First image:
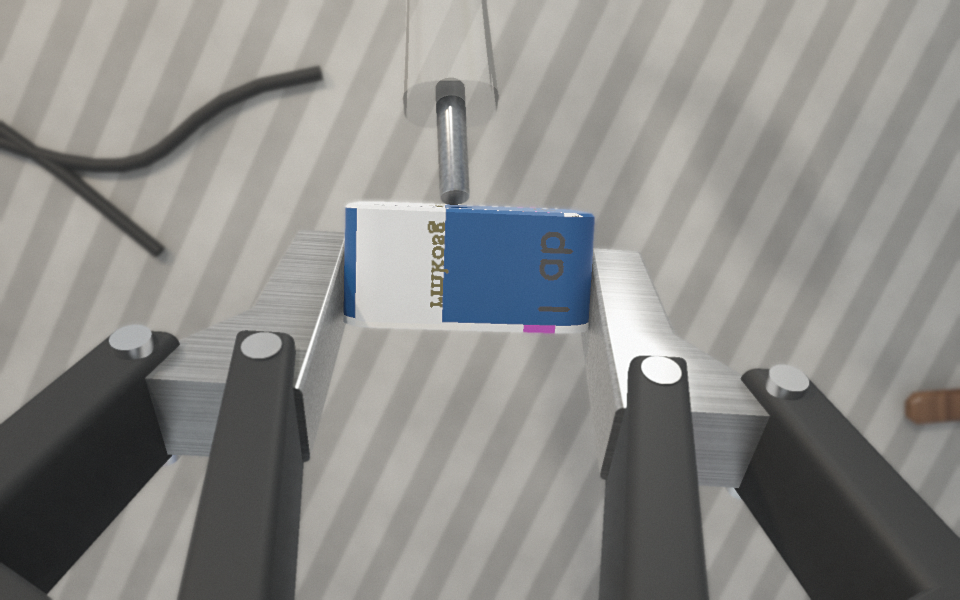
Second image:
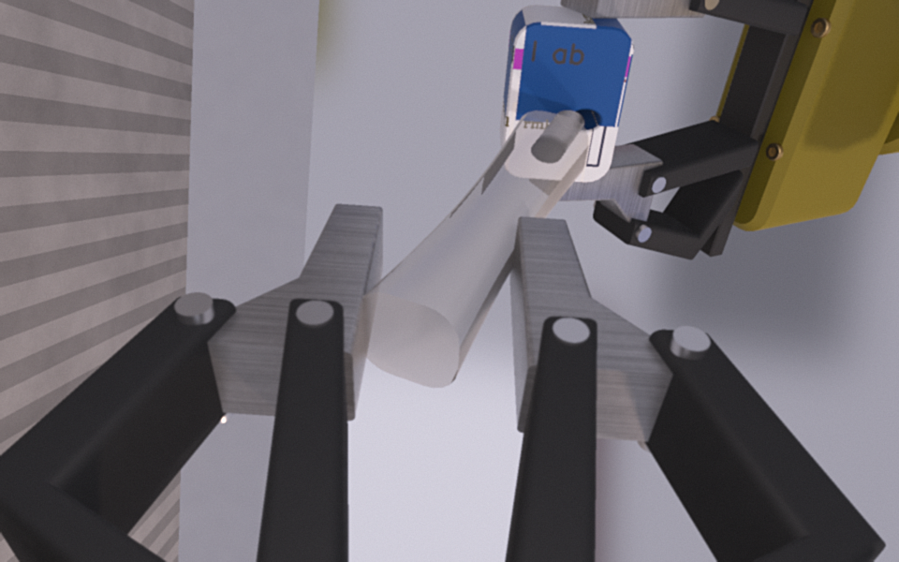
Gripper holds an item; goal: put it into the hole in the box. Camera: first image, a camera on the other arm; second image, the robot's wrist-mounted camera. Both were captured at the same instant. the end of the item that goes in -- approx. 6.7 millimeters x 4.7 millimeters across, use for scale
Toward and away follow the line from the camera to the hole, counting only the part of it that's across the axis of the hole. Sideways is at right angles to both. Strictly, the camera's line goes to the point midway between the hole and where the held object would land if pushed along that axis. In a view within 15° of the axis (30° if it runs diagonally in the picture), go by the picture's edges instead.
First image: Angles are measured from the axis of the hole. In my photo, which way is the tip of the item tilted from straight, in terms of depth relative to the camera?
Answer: Toward the camera
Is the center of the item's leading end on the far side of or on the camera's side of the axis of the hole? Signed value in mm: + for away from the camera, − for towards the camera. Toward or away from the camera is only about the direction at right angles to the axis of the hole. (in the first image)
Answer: 4
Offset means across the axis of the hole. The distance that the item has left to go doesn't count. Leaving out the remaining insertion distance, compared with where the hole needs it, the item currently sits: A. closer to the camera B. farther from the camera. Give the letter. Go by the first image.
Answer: B
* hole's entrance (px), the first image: x=452, y=207
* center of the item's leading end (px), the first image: x=454, y=197
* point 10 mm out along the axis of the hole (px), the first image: x=455, y=137
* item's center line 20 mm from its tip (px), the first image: x=449, y=78
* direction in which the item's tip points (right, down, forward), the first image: [0.05, 0.97, -0.22]
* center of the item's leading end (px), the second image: x=570, y=120
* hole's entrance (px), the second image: x=585, y=120
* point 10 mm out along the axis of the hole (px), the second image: x=591, y=136
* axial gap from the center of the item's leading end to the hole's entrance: 1 mm
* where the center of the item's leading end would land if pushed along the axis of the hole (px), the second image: x=569, y=117
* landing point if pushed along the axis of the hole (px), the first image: x=454, y=206
